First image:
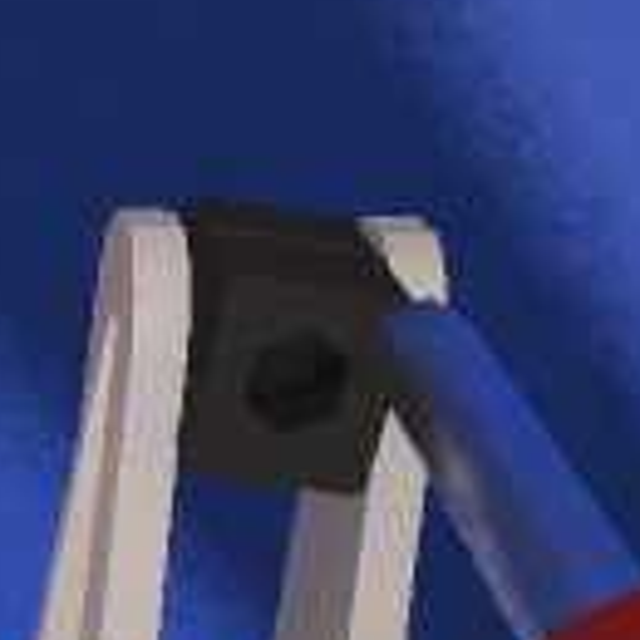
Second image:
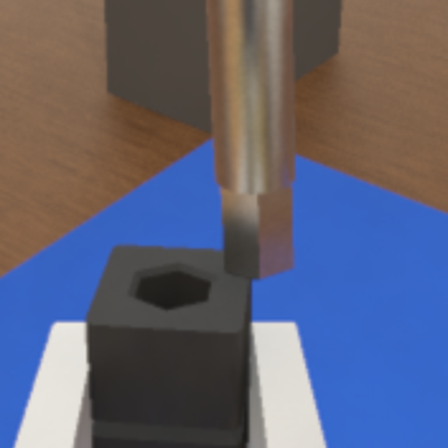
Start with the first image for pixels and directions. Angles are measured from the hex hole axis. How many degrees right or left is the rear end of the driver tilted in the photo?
2.6° left.

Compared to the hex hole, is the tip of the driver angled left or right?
Right.

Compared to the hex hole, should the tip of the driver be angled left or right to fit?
Left.

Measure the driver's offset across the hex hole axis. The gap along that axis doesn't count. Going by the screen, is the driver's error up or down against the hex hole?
The error is up on the screen.

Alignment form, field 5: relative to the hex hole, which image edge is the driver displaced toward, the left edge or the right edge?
Right edge

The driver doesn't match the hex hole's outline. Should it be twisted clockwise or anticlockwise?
clockwise

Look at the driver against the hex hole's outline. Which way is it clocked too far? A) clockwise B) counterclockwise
B

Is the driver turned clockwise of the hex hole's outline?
No.
